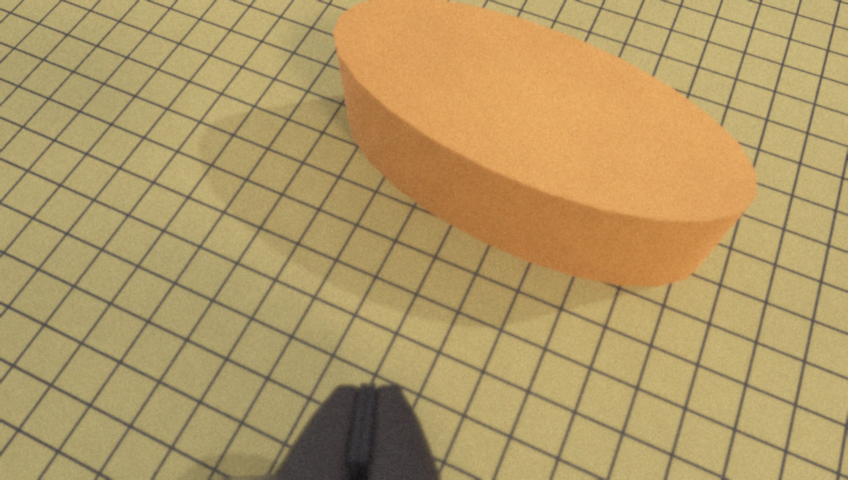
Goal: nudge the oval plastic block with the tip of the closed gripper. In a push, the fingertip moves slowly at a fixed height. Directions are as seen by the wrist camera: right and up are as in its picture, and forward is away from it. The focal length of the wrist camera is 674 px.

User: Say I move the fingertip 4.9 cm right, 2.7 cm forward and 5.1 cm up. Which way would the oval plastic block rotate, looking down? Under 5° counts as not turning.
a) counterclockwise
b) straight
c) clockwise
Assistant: a

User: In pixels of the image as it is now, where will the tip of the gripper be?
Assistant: (614, 126)

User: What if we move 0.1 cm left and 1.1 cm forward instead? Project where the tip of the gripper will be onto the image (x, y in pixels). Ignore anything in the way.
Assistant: (367, 389)
